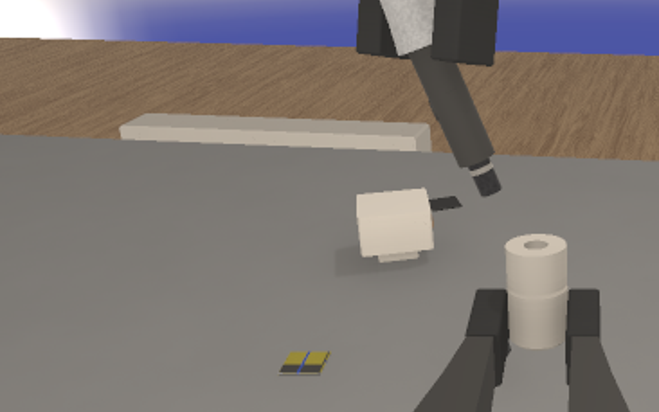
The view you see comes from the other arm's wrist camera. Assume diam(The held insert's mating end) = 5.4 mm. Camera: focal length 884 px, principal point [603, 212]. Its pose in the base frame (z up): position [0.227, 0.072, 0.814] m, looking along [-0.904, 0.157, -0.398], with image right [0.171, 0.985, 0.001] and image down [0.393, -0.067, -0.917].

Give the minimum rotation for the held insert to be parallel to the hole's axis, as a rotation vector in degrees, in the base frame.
[-20, 5, -1]
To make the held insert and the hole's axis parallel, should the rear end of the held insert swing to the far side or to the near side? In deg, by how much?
3.4° to the near side
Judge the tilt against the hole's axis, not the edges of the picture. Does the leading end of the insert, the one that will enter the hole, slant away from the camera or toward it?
toward
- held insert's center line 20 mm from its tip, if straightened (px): [487, 107]
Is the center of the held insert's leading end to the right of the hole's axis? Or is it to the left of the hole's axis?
left
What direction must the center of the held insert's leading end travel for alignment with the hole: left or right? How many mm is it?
9.6 mm right
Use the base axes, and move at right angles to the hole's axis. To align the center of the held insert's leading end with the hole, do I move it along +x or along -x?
+x
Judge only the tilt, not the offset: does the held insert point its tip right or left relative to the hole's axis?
right
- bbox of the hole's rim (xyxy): [523, 240, 548, 249]
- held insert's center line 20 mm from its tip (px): [456, 113]
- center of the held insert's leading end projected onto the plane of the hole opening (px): [493, 234]
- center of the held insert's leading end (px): [491, 192]
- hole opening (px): [535, 244]
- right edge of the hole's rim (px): [548, 244]
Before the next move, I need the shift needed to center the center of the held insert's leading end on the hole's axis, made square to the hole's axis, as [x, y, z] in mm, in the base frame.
[8.9, 9.1, 0.6]
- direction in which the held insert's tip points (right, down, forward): [0.36, 0.89, 0.30]
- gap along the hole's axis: 10.4 mm
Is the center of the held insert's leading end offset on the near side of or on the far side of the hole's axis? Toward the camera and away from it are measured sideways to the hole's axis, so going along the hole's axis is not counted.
far side
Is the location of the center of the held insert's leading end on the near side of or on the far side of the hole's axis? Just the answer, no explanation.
far side
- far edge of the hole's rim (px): [535, 240]
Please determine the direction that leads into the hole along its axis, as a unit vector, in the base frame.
[0.07, 0.00, -1.00]
